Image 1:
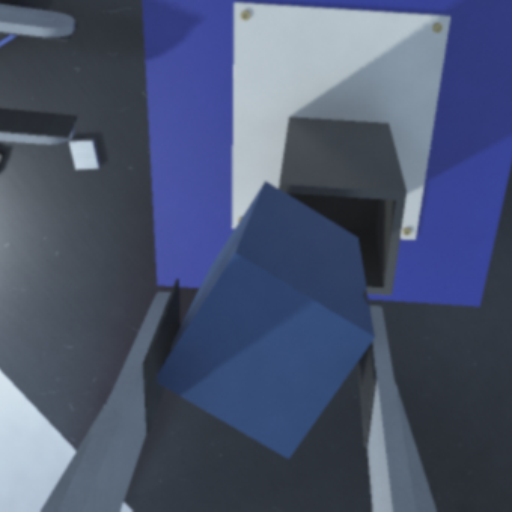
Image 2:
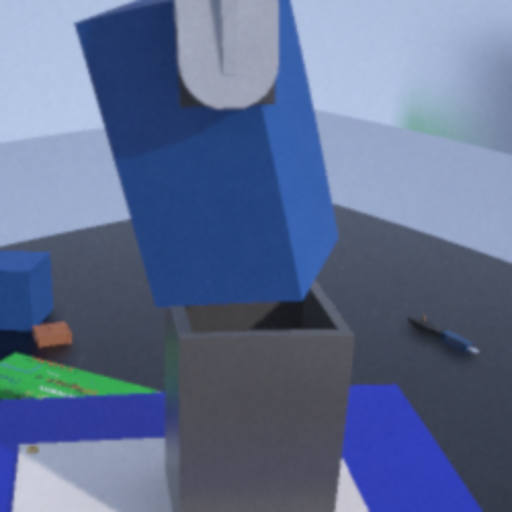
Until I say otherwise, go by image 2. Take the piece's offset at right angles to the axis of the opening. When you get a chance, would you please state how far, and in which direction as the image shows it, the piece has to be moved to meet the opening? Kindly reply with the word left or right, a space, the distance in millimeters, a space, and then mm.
right 1.1 mm
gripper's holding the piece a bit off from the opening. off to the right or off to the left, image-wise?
to the left
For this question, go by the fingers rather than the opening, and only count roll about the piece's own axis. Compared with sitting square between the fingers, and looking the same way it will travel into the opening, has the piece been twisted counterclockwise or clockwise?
clockwise
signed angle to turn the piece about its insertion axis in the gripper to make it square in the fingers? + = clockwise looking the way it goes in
-29°
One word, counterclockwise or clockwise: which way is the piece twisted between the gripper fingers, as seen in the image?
clockwise
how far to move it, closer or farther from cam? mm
farther, 22.7 mm
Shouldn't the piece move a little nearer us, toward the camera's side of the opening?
No
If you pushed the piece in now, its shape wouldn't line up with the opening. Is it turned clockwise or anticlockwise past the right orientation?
It's turned clockwise past it.
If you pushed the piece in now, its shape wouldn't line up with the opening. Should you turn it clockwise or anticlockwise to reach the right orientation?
Turn it anticlockwise.
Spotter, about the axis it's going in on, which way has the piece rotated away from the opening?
Clockwise
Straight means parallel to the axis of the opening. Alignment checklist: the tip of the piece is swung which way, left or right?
right
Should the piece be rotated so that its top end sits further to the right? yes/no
yes
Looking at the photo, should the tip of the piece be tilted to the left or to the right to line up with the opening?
To the left.
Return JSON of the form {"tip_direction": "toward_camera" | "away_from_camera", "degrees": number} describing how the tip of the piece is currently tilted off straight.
{"tip_direction": "away_from_camera", "degrees": 4}
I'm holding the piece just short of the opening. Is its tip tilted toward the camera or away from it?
Away from the camera.
